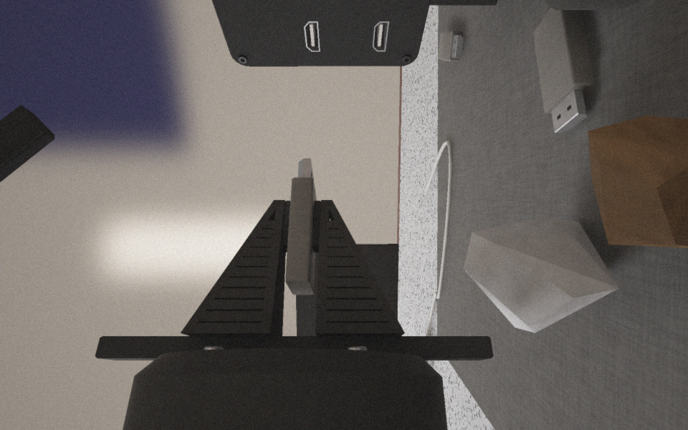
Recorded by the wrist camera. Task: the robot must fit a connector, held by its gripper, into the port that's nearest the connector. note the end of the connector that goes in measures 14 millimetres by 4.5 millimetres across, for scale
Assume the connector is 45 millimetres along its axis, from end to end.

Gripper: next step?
It's lined up and straight, so guide it straight in.
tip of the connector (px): (306, 168)
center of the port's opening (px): (312, 37)
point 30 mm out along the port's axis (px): (309, 88)
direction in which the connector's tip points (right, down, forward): [0.00, -0.91, 0.42]
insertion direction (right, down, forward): [0.00, -0.91, 0.42]
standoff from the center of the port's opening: 68.3 mm
